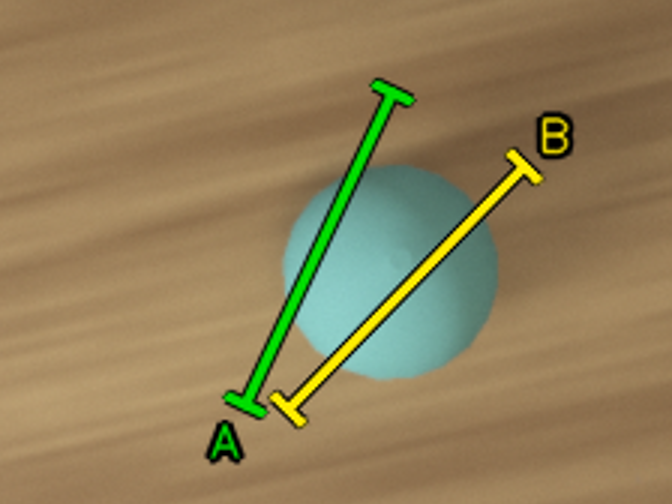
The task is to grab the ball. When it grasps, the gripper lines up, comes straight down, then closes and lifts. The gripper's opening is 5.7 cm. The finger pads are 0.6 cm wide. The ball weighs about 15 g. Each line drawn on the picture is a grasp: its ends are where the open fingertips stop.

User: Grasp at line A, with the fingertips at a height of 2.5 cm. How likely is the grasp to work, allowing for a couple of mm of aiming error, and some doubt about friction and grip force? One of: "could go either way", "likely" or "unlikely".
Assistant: unlikely
